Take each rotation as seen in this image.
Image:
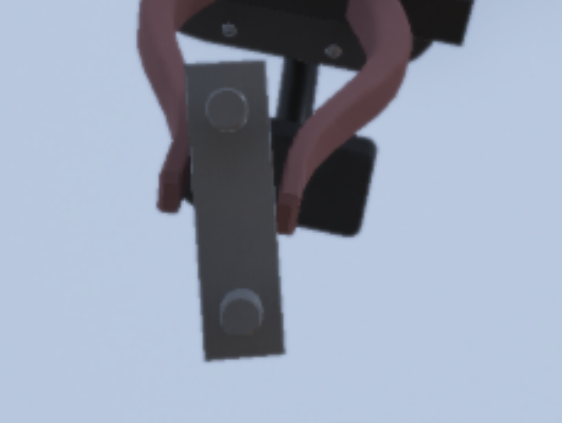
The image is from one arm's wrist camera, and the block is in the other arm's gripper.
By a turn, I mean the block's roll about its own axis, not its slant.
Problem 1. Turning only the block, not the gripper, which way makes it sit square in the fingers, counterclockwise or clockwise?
Clockwise
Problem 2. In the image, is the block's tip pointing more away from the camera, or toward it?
Toward
